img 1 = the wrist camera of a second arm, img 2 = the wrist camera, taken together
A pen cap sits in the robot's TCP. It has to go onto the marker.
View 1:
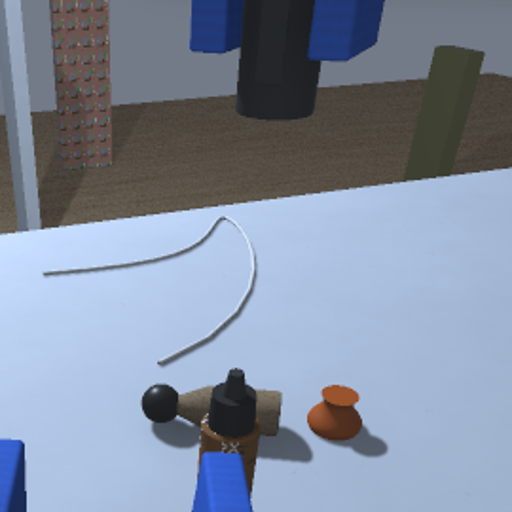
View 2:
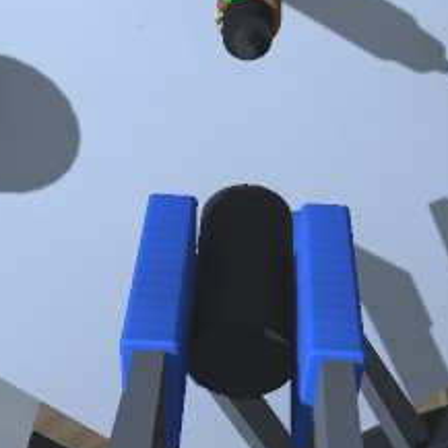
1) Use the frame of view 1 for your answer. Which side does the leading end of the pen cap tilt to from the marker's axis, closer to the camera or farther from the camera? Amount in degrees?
0.0 degrees
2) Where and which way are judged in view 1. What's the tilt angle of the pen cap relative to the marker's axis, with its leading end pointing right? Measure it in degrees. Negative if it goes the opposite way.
0.0
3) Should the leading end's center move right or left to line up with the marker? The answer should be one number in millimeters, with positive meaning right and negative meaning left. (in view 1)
-2.0
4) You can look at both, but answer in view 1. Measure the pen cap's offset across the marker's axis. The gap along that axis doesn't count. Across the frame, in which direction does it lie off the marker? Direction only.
right
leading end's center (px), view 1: [274, 111]
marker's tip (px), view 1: [236, 372]
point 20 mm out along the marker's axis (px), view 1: [243, 308]
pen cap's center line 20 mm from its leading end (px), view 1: [286, 4]
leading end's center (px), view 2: [246, 219]
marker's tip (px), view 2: [246, 51]
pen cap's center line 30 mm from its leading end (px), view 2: [241, 340]
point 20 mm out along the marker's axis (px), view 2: [244, 92]
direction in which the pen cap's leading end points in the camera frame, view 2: [0.01, -0.63, 0.78]
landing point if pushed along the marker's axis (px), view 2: [254, 48]
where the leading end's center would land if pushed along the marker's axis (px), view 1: [243, 372]
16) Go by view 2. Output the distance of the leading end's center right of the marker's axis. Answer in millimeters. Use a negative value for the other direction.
1.8
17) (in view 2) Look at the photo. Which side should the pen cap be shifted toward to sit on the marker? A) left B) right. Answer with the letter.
A
